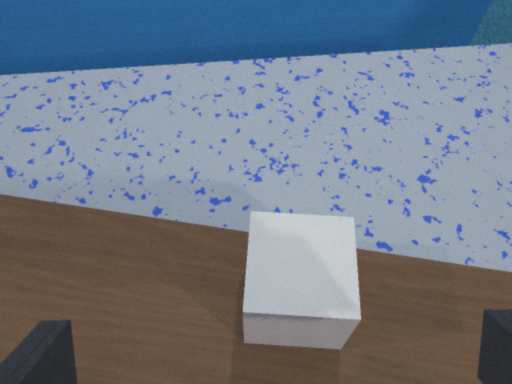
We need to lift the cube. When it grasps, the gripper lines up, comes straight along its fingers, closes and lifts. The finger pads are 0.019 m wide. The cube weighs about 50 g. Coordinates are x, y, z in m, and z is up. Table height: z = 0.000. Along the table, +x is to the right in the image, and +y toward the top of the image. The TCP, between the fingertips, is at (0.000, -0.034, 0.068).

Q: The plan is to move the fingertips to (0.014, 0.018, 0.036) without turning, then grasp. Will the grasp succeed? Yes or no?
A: Yes

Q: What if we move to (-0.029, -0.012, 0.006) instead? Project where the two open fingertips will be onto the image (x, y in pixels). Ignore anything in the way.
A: (66, 334) and (321, 328)

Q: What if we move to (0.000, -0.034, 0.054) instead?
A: (93, 366) and (456, 357)

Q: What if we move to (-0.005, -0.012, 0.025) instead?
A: (116, 319) and (396, 312)

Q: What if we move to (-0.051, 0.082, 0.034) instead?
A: (46, 106) and (264, 103)

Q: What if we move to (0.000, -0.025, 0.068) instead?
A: (84, 318) and (471, 308)
